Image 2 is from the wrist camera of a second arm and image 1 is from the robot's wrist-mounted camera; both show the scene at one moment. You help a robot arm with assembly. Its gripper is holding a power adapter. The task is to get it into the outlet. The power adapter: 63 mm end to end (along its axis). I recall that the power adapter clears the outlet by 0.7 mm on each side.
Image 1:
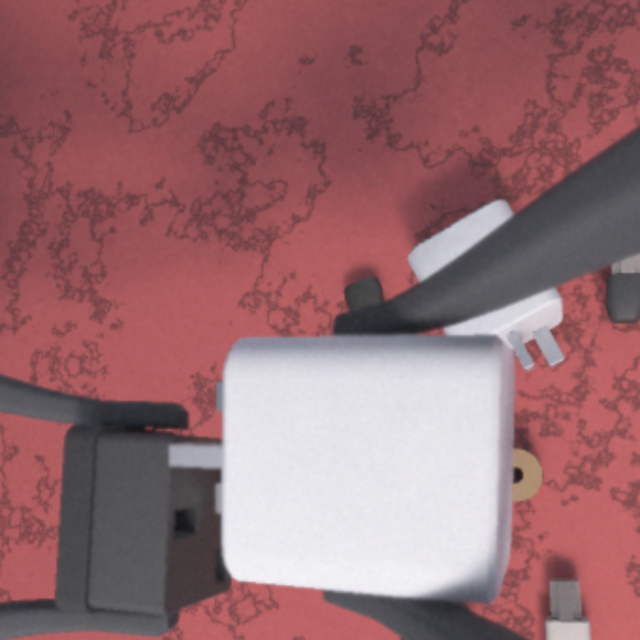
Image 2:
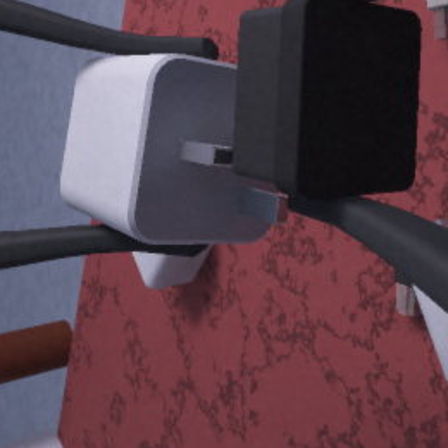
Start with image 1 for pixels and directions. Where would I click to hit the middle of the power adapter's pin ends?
(196, 450)
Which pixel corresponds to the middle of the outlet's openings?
(204, 519)
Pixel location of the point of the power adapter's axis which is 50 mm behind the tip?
(437, 459)
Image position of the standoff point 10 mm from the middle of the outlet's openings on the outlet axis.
(246, 522)
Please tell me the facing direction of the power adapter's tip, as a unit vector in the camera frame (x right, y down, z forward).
[-0.96, -0.02, 0.28]
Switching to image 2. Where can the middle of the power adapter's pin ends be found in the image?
(256, 160)
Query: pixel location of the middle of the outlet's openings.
(290, 94)
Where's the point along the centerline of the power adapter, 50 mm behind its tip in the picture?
(154, 140)
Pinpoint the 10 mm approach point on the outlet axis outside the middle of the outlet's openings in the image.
(264, 93)
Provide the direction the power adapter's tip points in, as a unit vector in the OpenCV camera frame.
[0.64, 0.01, -0.77]
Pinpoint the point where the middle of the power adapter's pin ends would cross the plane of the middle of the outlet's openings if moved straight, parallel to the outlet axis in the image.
(260, 160)
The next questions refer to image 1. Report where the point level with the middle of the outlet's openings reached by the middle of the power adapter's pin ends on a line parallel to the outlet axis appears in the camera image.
(190, 450)
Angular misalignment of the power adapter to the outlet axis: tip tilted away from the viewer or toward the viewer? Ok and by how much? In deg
0 degrees
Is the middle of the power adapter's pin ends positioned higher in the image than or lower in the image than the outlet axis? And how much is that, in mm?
Higher, 14.4 mm
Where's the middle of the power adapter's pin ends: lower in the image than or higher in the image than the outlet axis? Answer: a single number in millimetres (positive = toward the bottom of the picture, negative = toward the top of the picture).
-14.4
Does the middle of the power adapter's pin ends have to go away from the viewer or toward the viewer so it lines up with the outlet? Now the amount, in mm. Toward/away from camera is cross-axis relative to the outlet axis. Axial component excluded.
Away, 8.3 mm
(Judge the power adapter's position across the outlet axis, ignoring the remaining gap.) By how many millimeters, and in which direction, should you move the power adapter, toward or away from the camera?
8.3 mm away from the camera
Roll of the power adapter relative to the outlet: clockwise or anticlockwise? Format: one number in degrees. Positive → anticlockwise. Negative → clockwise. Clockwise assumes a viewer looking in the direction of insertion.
6
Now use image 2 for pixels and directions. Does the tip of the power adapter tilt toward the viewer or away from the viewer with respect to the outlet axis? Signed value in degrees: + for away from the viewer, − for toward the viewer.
0
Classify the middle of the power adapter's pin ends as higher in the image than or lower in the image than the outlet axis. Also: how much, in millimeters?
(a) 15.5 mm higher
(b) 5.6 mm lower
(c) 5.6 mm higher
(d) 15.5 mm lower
d
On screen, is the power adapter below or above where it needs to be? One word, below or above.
below
